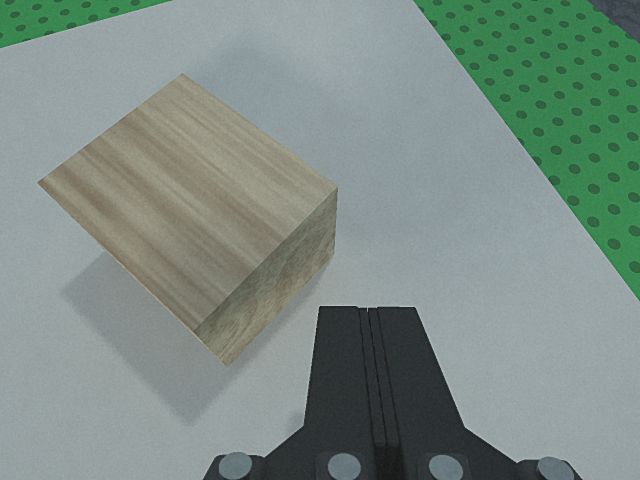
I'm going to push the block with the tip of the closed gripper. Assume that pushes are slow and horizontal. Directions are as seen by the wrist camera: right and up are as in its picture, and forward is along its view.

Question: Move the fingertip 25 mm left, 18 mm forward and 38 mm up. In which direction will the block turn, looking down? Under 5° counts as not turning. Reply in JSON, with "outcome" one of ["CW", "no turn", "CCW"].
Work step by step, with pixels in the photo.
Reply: The push goes from [365, 338] to [267, 186].
In the photo, it goes mostly up.
The center of mass is at [205, 223]. Projected to the push's height, it's at [191, 193].
The push's line passes right of the center of mass.
Pushing up, right of the center of mass, turns it counterclockwise.
Answer: {"outcome": "CCW"}

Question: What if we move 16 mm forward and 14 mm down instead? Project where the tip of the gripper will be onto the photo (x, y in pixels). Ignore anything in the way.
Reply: [360, 378]
